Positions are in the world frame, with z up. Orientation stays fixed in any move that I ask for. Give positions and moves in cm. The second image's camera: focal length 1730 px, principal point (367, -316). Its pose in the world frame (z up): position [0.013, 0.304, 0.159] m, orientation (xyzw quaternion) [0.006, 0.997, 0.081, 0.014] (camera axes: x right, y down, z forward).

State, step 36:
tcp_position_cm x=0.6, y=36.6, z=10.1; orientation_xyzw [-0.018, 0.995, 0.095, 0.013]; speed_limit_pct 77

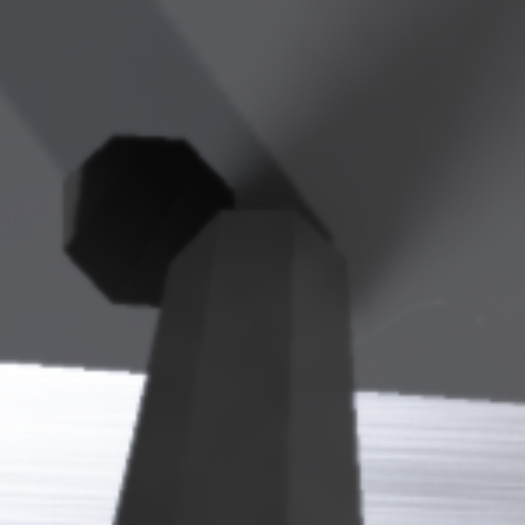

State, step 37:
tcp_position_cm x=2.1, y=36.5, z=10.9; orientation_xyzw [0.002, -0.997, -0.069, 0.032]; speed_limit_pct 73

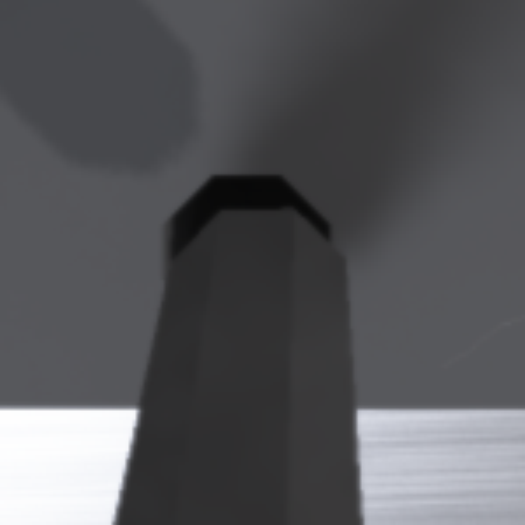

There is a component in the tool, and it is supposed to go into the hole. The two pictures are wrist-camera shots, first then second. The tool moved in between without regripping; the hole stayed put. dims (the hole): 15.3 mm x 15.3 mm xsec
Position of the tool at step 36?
x=0.6, y=36.6, z=10.1
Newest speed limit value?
73%
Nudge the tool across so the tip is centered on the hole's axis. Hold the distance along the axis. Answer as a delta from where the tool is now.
x=0.2, y=0.0, z=0.0
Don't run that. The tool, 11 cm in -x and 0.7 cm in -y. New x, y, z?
x=-8.9, y=35.8, z=10.9
